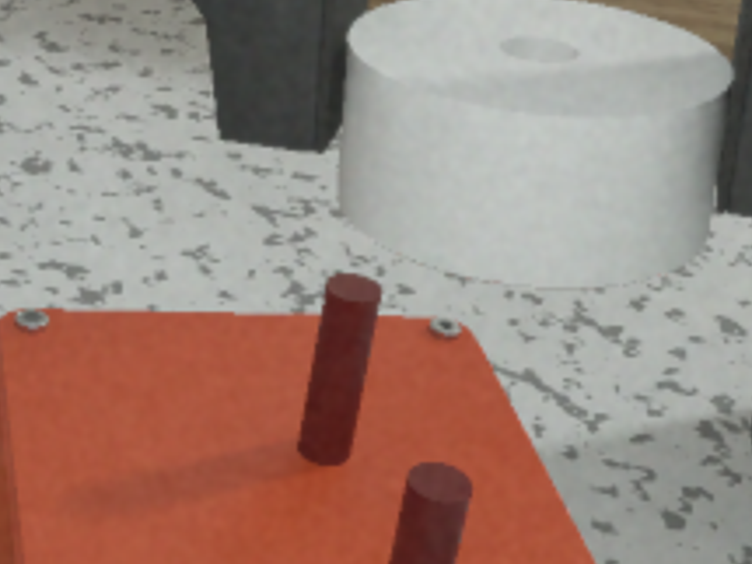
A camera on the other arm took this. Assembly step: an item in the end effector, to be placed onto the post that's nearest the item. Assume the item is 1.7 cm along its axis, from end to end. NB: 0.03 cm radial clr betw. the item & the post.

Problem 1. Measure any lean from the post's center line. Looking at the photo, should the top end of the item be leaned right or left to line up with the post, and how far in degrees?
Right, 6°

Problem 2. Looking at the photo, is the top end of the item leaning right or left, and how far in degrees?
Left, 6°

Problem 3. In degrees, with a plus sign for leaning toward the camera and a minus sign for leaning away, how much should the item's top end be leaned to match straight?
+3°

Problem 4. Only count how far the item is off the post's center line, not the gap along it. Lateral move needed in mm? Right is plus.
-2 mm
